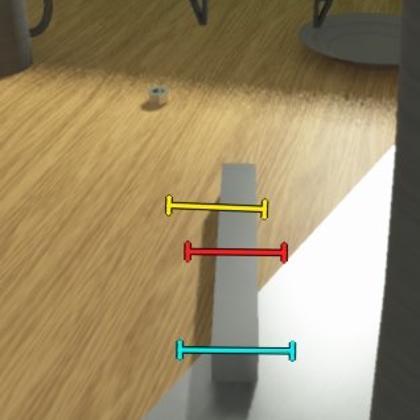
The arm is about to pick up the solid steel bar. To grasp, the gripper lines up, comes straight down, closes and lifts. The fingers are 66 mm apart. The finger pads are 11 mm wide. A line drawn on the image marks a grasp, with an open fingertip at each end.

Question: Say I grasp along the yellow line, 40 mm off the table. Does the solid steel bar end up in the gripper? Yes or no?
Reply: No
